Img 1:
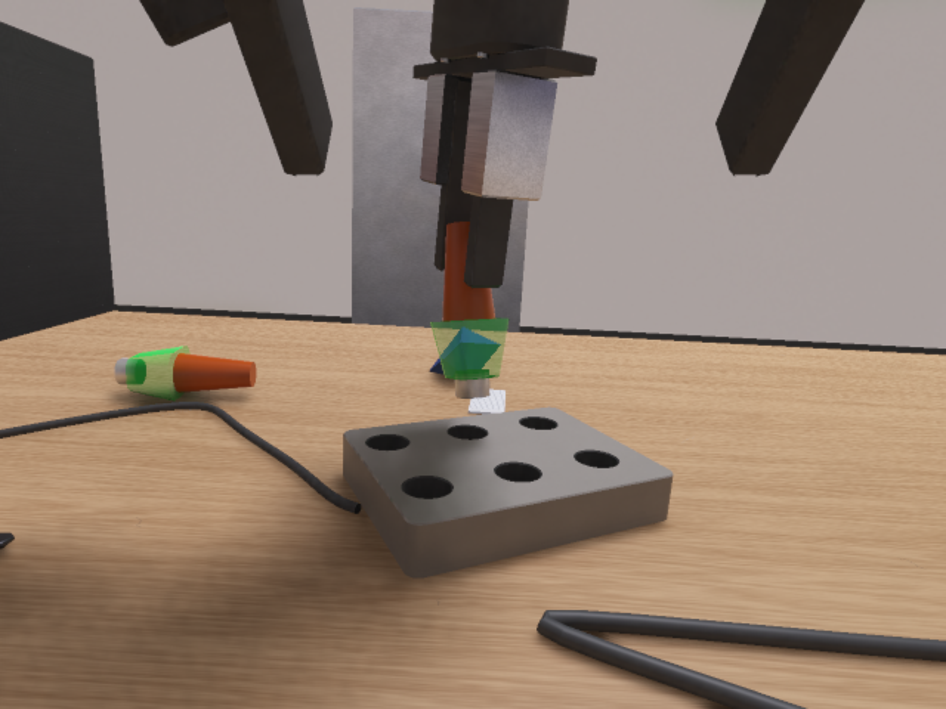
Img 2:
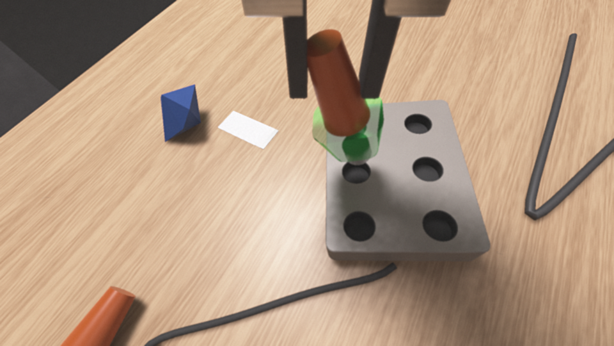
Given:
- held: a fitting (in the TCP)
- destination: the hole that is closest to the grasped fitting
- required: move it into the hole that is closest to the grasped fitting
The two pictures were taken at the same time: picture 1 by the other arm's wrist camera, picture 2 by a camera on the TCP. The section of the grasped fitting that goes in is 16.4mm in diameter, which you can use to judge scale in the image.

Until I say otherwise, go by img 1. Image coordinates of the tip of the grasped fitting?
[473, 396]
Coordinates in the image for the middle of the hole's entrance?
[467, 432]
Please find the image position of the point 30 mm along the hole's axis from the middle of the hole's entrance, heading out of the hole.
[470, 371]
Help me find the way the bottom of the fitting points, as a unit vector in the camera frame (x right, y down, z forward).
[0.05, 1.00, 0.05]
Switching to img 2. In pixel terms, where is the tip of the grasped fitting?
[358, 154]
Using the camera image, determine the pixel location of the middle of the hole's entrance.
[356, 171]
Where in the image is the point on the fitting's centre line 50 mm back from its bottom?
[340, 98]
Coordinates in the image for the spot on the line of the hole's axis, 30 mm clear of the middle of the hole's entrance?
[357, 144]
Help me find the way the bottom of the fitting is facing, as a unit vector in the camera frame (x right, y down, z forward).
[0.33, 0.47, 0.82]
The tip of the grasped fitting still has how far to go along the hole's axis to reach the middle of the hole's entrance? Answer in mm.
18.1 mm
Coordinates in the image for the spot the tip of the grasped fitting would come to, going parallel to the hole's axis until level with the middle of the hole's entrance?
[357, 169]
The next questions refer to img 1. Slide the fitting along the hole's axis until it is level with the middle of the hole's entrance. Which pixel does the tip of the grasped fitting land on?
[471, 432]
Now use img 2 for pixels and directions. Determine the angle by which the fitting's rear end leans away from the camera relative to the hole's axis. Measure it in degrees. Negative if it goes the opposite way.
-2
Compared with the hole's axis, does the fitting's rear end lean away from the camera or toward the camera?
Toward
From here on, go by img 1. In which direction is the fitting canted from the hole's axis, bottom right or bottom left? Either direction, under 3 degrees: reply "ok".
Right
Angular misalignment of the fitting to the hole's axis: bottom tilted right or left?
Right
